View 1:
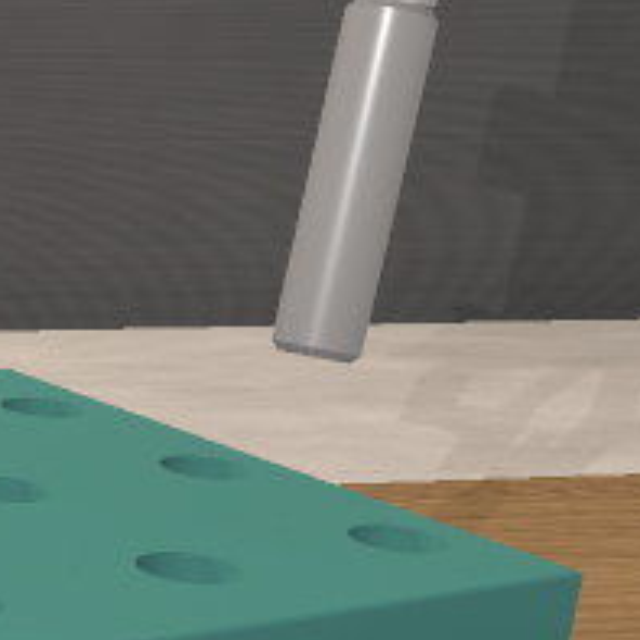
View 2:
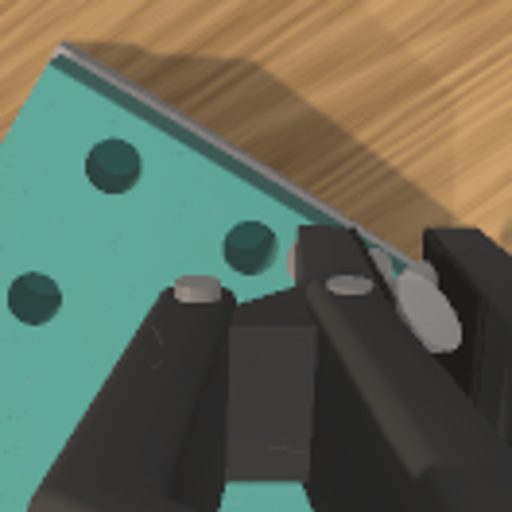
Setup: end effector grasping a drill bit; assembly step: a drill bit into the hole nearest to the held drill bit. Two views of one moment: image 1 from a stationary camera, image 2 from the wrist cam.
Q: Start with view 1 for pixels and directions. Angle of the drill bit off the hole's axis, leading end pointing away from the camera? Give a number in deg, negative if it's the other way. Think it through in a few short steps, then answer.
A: If it were straight, the drill bit would be seen about 79° from end-on
It's seen about 90° from end-on
Its back end leans 90 - 79 = 11° away from the camera, so its leading end points toward the camera
So: -11

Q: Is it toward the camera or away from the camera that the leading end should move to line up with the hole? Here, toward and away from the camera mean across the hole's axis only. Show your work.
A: View 1: leading end at (314, 357), hole at (205, 467)
View 2: leading end at (313, 261), hole at (250, 248)
Let g be the gap along the axis, d the offset away from view 1's camera, and s the offset to the right in view 1
s ≈ 10.8 mm
In view 1 it looks 14.3 mm out along the axis: 0.97 g + 0.23 d = 14.3
In view 2 it looks 5.3 mm out along the axis: 0.25 g - 0.97 d + 0.03 s = 5.3
Solving: g = 15.0 mm, d = -1.3 mm
So: Away

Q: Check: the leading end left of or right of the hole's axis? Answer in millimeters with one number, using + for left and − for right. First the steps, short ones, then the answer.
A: Leading end at (314, 357), hole at (205, 467)
Gap along the axis ≈ 15.1 mm
Pushed straight in, it lands at (294, 481)
Its miss has a component of 89.9 px right
Scale that way ≈ 8.33 px/mm
Offset = 89.9 / 8.33 = 10.8 mm
So: -10.8

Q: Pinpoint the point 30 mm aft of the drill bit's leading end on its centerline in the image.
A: (373, 96)

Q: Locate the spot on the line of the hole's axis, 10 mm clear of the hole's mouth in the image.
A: (217, 386)

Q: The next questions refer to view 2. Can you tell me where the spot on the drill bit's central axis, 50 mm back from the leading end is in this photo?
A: (363, 283)

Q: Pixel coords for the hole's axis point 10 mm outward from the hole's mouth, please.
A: (253, 260)

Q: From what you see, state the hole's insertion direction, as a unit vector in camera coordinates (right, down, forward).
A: [0.01, -0.25, 0.97]

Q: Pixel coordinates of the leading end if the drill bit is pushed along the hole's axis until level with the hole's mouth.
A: (304, 242)
